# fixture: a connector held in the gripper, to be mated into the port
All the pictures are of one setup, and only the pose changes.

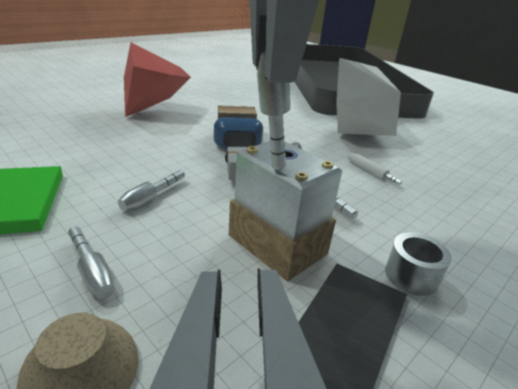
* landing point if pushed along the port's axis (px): (278, 169)
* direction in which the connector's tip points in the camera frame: [0.09, 0.76, 0.64]

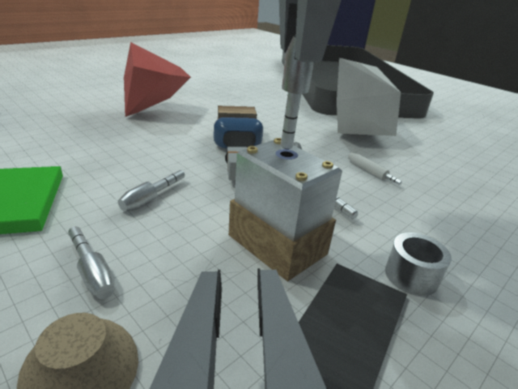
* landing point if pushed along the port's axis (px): (285, 152)
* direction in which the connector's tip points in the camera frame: [-0.09, 0.81, 0.57]

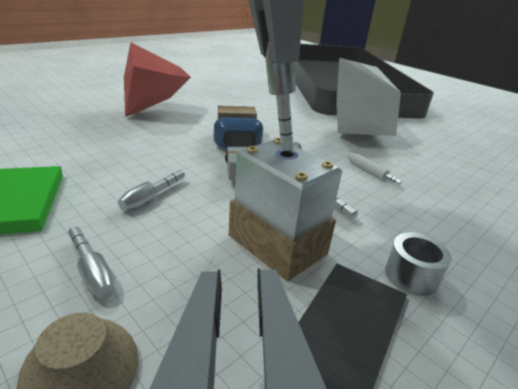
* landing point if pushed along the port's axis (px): (287, 152)
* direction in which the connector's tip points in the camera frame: [0.12, 0.85, 0.52]
